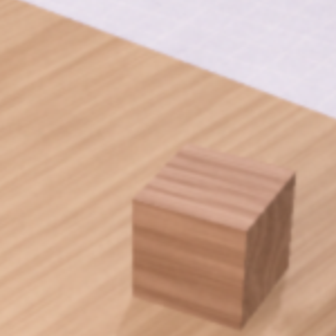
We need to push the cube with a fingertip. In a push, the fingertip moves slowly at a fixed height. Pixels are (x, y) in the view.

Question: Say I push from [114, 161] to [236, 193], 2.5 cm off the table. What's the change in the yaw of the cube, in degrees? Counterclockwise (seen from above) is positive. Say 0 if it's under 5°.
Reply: -50
